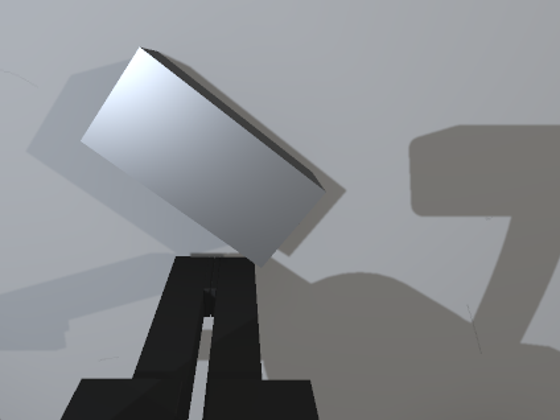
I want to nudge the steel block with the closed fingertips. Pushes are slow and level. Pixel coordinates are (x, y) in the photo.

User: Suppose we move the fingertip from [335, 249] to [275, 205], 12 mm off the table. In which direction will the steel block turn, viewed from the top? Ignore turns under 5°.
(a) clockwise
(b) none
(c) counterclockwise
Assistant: b
